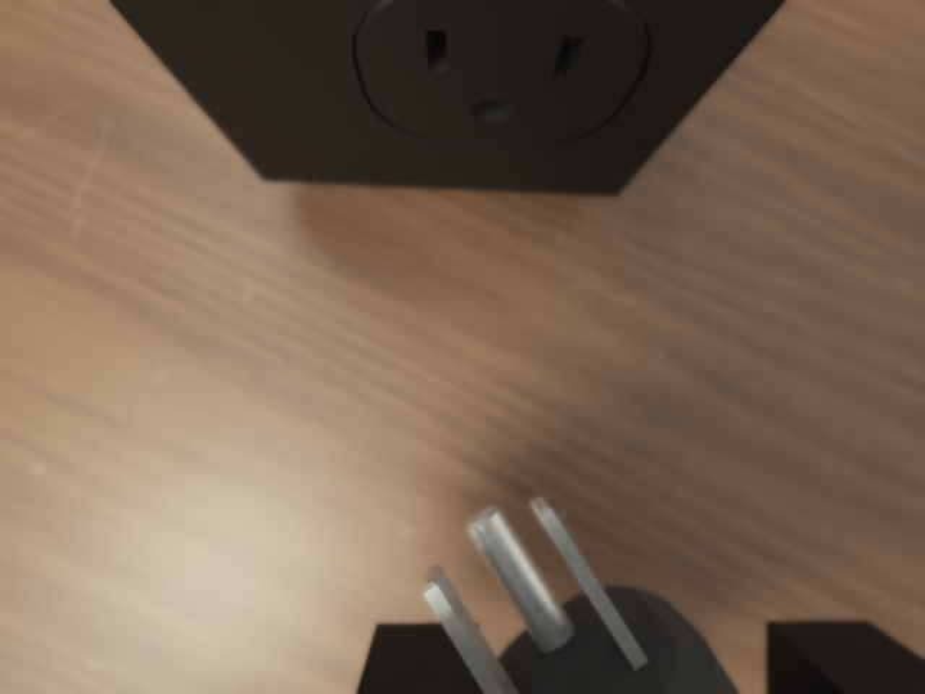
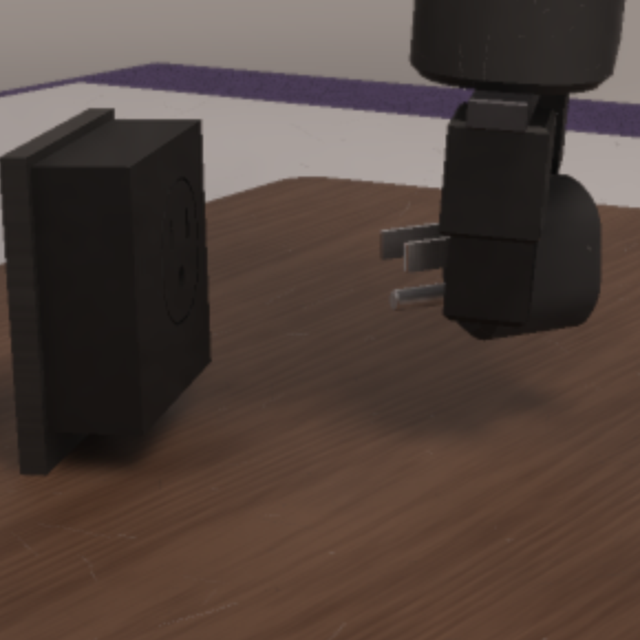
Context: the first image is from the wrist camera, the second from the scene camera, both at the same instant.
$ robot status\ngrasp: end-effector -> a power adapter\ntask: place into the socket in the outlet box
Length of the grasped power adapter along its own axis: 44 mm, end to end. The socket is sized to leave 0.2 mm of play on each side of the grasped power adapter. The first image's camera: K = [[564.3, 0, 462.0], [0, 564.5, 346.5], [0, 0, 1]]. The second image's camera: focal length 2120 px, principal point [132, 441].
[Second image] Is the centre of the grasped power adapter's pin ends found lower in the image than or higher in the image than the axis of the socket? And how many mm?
Lower, 4 mm
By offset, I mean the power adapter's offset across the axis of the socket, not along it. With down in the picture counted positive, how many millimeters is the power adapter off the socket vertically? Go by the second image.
4 mm
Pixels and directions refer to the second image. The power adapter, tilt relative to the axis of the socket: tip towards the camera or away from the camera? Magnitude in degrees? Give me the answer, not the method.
Towards, 33.6°
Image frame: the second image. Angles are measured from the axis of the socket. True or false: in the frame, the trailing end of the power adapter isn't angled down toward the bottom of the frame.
True
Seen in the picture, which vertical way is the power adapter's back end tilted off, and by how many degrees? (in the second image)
Up, 8.3°
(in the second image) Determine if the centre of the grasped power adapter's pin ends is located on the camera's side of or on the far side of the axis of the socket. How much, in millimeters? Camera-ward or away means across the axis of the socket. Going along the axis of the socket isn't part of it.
Far side, 1 mm
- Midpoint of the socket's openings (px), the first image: [497, 84]
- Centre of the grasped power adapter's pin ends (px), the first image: [482, 526]
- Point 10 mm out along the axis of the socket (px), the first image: [494, 175]
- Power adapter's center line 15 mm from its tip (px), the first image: [558, 649]
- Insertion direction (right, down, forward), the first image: [0.03, -1.00, 0.08]
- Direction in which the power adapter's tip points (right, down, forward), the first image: [-0.54, -0.84, 0.07]
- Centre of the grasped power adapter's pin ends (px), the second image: [392, 274]
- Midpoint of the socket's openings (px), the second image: [180, 251]
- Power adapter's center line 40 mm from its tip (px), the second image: [558, 251]
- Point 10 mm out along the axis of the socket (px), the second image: [224, 252]
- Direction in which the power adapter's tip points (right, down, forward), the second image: [-0.95, 0.15, -0.27]
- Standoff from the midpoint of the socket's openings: 47 mm
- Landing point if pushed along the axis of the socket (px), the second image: [181, 270]
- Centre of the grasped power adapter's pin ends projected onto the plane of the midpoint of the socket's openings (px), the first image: [495, 105]
